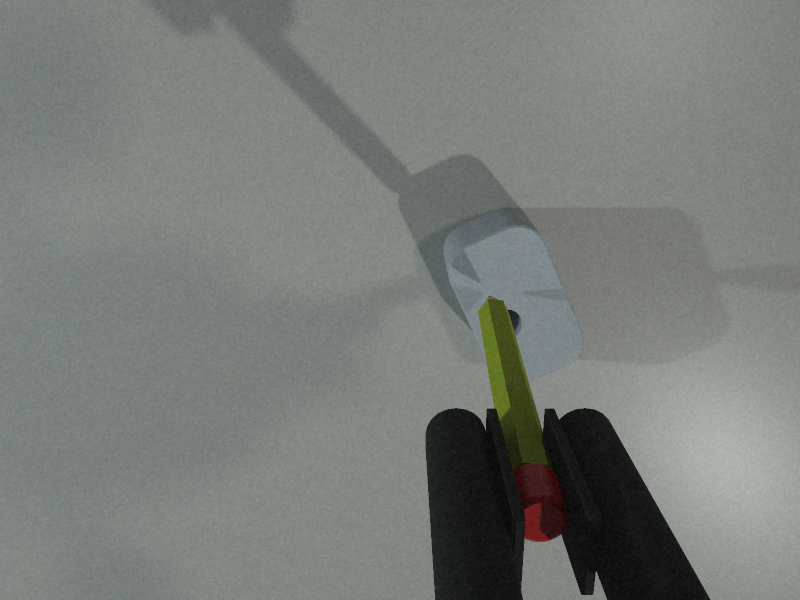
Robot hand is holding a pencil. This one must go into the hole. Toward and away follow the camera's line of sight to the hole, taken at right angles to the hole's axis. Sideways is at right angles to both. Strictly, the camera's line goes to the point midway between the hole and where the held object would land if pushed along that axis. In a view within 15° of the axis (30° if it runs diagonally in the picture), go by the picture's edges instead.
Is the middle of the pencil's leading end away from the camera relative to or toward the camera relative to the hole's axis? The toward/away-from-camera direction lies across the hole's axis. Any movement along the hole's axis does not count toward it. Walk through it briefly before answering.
Leading end at (490, 297), hole at (506, 324)
Gap along the axis ≈ 5.6 mm
Pushed straight in, it lands at (488, 291)
Its miss has a component of 36.8 px toward the camera
Scale that way ≈ 2.71 px/mm
Offset = 36.8 / 2.71 = 13.6 mm
Final answer: toward
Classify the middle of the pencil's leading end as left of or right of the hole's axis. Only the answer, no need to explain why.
left
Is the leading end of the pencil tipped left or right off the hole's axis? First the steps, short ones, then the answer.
Leading end at (490, 297)
50 mm back along its center line: (503, 357)
If it were straight, that would be at (511, 356)
The difference has a component of 7.8 px left
At about 3.72 px/mm, that's 7.8 / 3.72 = 2.1 mm
Its tail end leans asin(2.1 / 50) = 2° that way, so its leading end points right
Final answer: right
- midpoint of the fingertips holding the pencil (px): (518, 439)
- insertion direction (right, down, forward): [0.00, -0.32, 0.95]
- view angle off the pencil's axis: 19 degrees
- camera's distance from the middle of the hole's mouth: 25.6 cm
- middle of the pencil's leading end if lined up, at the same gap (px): (508, 330)
